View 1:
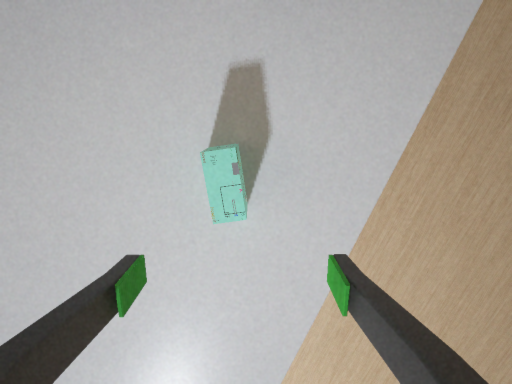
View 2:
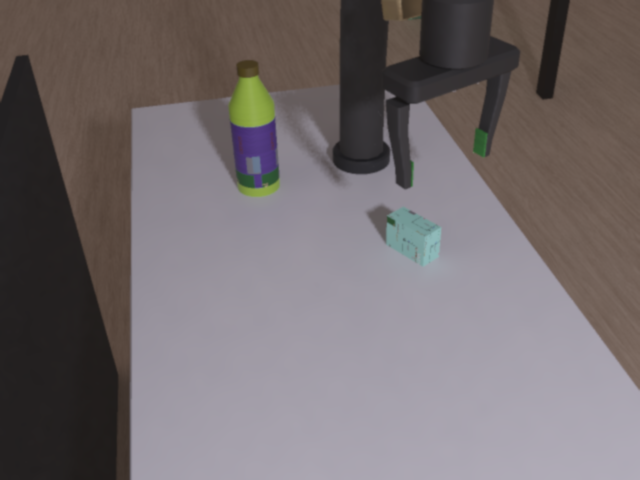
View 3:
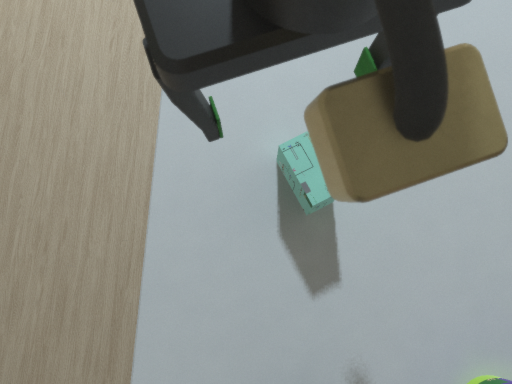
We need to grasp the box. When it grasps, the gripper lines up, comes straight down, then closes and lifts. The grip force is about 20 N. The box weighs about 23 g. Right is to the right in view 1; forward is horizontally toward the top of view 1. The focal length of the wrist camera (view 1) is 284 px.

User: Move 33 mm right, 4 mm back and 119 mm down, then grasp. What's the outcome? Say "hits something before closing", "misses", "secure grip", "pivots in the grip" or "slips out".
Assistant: hits something before closing

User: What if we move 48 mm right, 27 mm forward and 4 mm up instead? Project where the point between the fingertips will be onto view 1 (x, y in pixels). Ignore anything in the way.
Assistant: [322, 228]

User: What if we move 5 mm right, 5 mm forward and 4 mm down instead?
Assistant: [246, 257]

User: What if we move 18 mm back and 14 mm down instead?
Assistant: [238, 281]

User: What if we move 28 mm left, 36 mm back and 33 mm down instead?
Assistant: [202, 289]

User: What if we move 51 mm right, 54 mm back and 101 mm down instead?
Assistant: [295, 265]

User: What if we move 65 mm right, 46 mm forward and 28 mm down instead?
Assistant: [338, 182]

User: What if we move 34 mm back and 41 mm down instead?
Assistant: [240, 280]

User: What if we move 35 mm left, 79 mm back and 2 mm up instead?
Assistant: [186, 379]
